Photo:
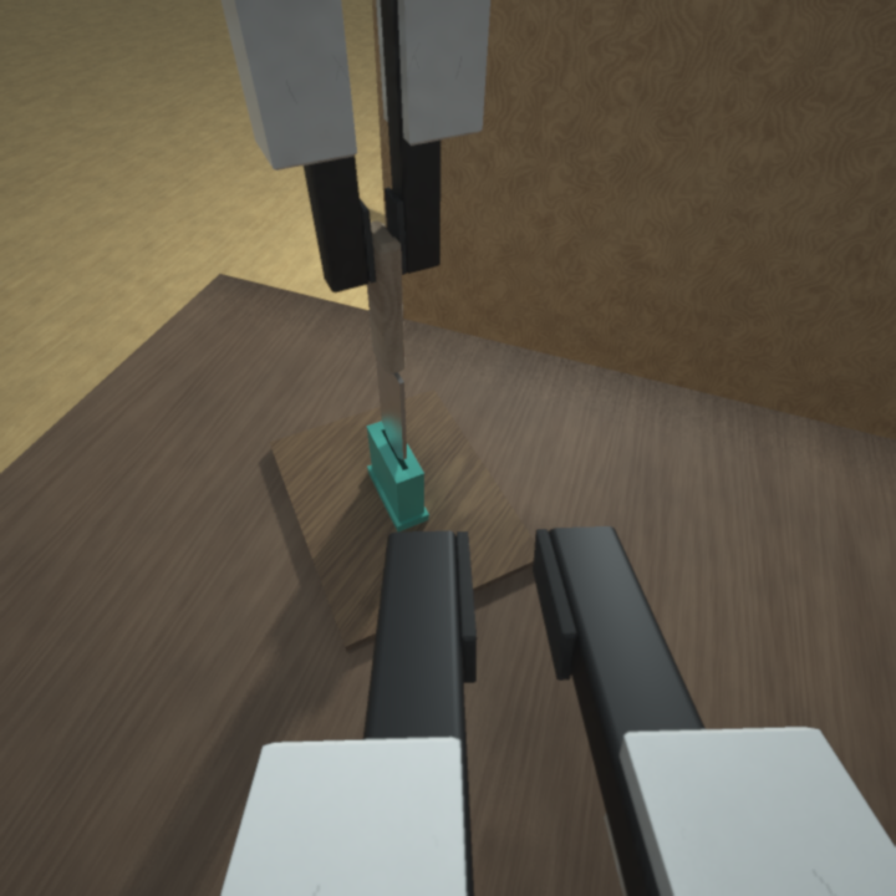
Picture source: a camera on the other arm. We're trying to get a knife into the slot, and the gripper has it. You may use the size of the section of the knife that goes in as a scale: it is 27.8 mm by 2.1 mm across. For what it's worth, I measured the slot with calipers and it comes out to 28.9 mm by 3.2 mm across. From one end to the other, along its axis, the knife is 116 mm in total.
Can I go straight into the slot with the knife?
Yes. It's lined up and straight, so guide it straight in.
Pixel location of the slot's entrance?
(394, 448)
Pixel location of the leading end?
(394, 449)
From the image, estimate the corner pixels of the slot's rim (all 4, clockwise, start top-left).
(380, 430), (386, 428), (408, 468), (402, 470)
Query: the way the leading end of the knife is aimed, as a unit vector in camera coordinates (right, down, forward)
[-0.04, 0.63, 0.77]
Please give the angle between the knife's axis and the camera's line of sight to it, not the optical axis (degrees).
39
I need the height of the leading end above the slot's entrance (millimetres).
0
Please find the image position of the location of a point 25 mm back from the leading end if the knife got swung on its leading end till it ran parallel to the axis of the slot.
(392, 415)
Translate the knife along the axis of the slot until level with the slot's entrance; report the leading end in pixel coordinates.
(394, 449)
